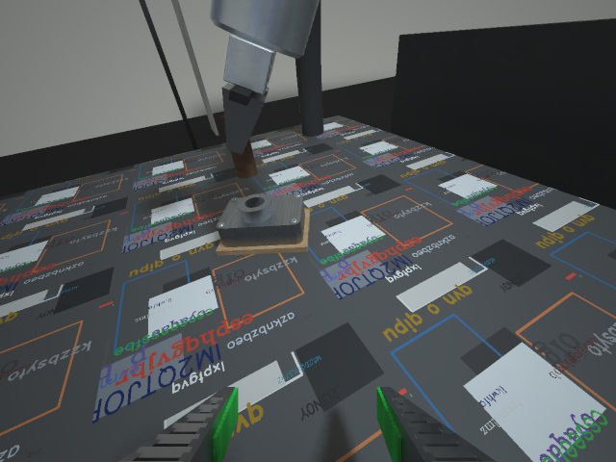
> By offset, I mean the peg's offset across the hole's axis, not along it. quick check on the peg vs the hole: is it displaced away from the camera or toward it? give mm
away from the camera, 4.7 mm

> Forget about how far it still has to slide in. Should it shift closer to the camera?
Yes
